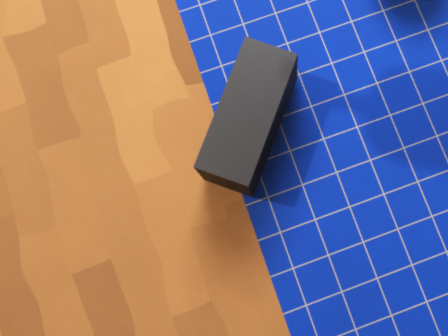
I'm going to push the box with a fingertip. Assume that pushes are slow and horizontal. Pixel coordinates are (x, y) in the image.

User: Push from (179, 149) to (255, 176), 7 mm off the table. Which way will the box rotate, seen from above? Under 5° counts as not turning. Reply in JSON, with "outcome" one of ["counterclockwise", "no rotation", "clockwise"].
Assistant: {"outcome": "counterclockwise"}
